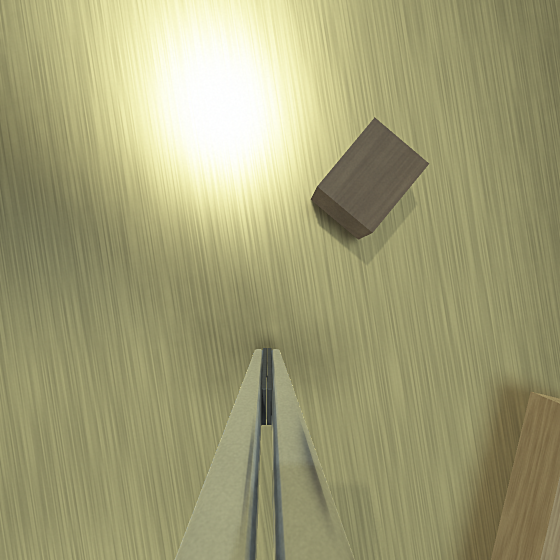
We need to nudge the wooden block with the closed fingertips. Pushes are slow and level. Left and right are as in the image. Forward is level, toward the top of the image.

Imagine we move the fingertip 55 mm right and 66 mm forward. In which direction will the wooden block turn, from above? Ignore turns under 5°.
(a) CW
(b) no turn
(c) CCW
c

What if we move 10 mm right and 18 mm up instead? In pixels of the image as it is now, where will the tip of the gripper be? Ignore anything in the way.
[293, 374]
